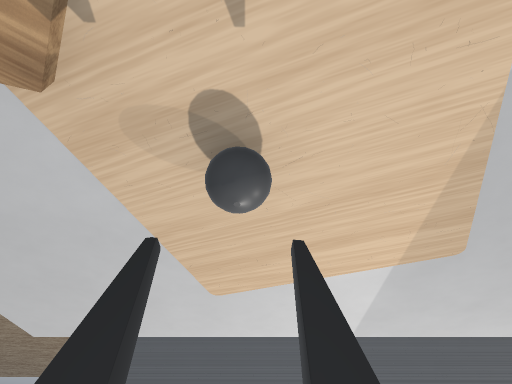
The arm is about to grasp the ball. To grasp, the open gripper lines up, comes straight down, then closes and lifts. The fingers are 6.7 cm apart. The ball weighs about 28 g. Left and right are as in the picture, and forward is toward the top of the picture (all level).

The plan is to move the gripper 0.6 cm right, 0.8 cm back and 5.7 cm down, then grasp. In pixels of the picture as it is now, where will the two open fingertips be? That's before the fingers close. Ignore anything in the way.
[192, 179] and [292, 181]

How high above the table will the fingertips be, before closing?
2.4 cm

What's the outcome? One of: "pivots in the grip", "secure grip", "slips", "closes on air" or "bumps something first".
secure grip

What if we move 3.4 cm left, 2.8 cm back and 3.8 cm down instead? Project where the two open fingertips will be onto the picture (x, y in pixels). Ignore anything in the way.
[131, 220] and [231, 222]

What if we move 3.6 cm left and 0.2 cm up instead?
[86, 245] and [220, 248]

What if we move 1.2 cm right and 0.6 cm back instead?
[185, 249] and [314, 251]

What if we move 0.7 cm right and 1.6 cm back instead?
[178, 259] and [301, 261]

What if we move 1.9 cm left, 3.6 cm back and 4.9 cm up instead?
[110, 374] and [253, 375]

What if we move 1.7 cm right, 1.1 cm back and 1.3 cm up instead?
[192, 277] and [326, 279]

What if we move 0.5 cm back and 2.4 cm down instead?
[171, 213] and [287, 215]

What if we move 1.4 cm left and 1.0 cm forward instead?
[124, 229] and [263, 232]
